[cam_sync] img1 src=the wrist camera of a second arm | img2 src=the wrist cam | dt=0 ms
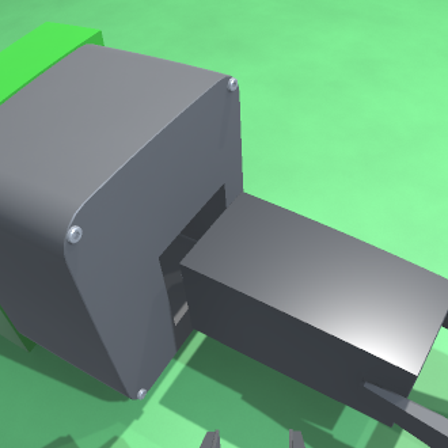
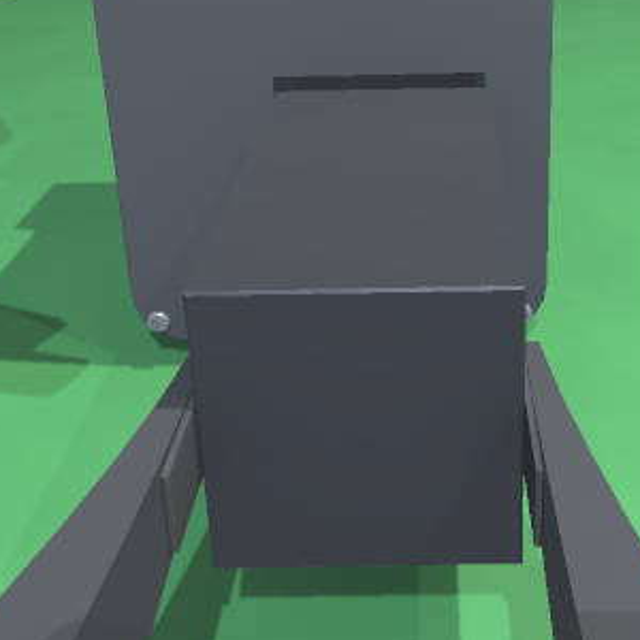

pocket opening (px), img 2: (382, 174)
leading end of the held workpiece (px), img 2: (386, 186)
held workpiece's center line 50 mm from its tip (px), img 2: (375, 297)
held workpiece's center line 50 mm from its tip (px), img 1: (329, 313)
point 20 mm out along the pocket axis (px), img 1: (241, 274)
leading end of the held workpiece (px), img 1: (215, 260)
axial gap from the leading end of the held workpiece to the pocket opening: 7.2 mm
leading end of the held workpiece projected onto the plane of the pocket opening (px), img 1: (200, 254)

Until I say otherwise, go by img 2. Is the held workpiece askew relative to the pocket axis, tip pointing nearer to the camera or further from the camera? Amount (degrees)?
0°

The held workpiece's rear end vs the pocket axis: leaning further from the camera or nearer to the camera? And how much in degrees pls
0°
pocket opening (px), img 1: (198, 255)
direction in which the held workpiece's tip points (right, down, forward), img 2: [0.00, -0.36, 0.93]
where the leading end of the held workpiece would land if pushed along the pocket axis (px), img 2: (387, 174)
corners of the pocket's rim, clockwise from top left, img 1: (224, 182), (230, 254), (175, 325), (158, 257)
